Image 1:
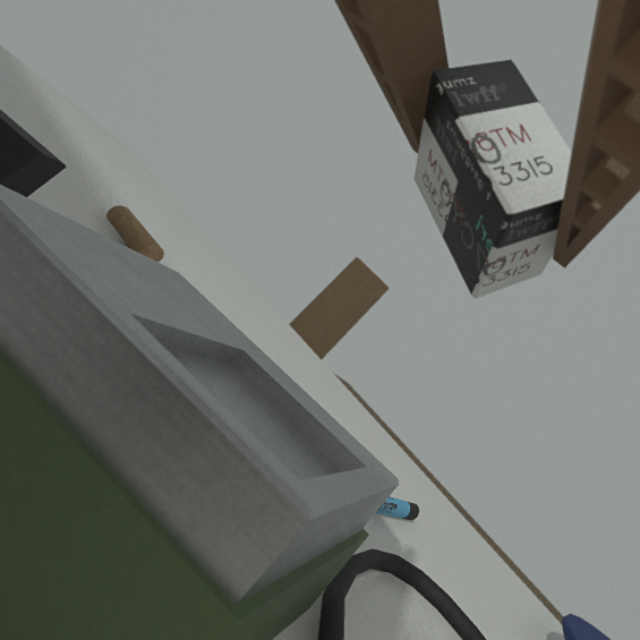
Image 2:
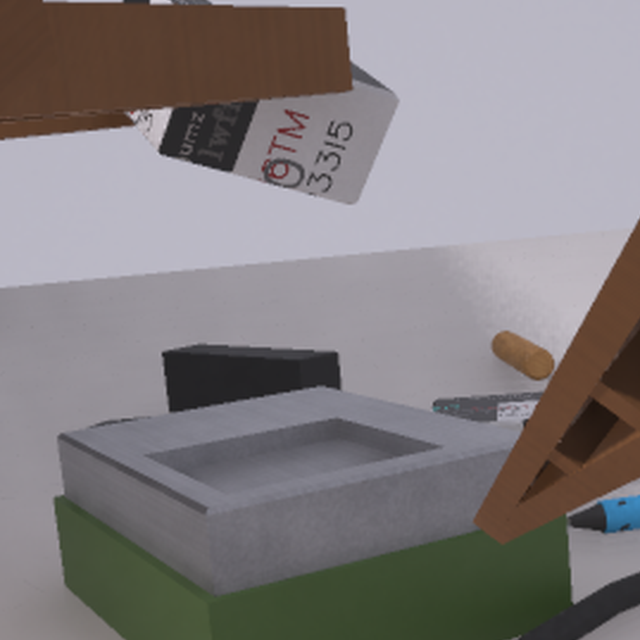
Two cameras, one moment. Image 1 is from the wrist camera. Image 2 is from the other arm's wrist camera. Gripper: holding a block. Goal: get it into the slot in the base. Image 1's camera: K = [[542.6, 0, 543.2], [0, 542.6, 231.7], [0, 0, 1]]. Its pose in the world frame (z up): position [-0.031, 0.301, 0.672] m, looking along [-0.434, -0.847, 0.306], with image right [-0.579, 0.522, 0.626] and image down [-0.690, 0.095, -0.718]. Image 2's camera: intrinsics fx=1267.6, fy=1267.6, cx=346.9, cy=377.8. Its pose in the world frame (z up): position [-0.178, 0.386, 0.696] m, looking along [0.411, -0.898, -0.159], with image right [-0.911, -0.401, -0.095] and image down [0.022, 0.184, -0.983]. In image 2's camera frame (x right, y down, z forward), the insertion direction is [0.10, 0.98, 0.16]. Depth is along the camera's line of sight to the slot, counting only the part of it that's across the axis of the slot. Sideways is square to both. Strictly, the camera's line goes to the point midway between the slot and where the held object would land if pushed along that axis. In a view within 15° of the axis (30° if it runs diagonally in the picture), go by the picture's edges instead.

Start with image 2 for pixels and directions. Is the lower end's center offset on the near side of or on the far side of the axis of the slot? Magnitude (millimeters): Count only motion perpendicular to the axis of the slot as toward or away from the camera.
Near side, 3 mm
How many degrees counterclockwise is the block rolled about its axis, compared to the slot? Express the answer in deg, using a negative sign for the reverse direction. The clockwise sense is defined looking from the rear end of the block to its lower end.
0.0
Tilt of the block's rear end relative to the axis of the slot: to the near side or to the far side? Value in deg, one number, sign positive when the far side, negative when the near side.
-15.7
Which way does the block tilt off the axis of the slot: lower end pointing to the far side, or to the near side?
Far side
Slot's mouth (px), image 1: (265, 401)
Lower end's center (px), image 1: (452, 193)
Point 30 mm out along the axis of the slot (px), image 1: (371, 290)
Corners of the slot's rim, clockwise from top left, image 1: (129, 313), (243, 350), (367, 467), (299, 480)
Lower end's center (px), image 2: (223, 143)
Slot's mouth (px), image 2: (288, 451)
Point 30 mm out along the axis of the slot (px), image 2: (271, 291)
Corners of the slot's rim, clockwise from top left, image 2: (142, 455), (336, 417), (445, 447), (226, 494)
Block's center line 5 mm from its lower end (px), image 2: (232, 117)
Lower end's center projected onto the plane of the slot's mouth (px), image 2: (257, 457)
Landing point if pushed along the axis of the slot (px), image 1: (251, 399)
